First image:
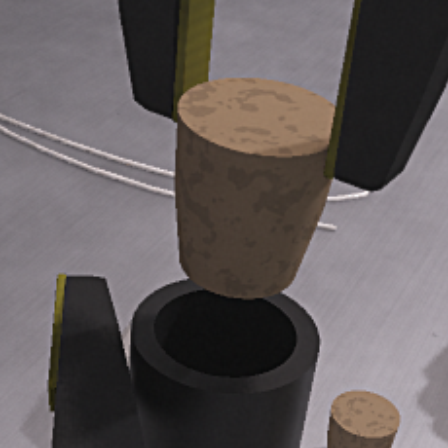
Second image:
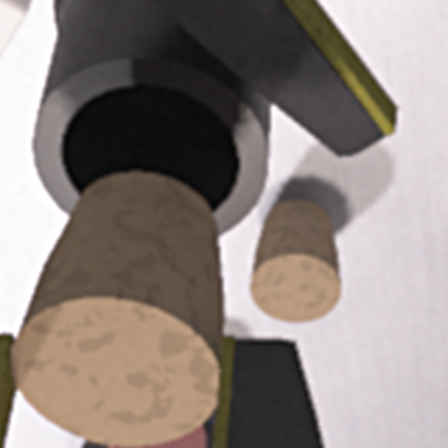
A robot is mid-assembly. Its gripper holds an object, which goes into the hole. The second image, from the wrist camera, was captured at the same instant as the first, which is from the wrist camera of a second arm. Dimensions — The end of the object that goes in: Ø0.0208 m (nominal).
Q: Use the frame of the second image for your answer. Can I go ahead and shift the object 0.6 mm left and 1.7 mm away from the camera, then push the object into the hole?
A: No. That move goes the wrong way. Swing the object's tail end 2° right, pivoting on its leading end. Move the object 0.6 mm left and 1.7 mm toward the camera. Then slide it straight in.
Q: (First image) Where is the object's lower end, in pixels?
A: (237, 262)
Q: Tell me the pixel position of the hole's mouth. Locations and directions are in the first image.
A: (225, 330)
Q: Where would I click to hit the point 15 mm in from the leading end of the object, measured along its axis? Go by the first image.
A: (252, 172)
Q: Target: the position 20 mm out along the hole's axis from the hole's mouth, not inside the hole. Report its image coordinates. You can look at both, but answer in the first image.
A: (239, 216)
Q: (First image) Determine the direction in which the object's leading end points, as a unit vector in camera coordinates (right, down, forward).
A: [-0.08, 0.78, 0.62]
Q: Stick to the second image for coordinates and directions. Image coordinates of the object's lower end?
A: (145, 231)
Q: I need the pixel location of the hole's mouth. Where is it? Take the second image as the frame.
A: (150, 160)
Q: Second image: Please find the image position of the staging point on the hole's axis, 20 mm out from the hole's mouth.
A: (134, 269)
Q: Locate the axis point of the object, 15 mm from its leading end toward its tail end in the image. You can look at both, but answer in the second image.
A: (127, 319)
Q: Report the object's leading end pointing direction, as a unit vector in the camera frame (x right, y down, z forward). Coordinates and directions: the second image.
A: [0.03, -0.72, 0.70]
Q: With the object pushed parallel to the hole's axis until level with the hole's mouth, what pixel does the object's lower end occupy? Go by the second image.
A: (154, 171)
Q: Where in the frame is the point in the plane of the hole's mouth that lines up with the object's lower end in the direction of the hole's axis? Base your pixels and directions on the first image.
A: (230, 324)
